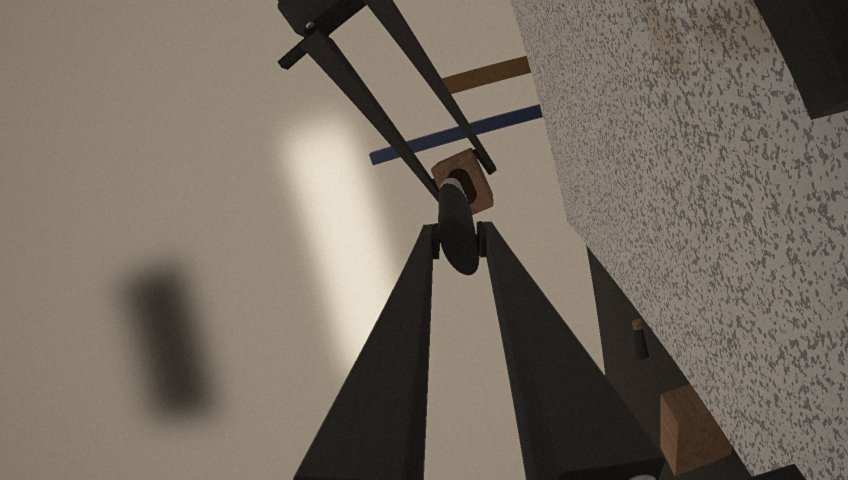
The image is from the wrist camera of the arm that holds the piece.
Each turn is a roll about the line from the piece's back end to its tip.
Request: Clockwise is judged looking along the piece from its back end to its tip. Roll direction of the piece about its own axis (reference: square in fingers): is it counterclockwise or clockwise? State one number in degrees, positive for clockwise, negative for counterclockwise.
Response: -21
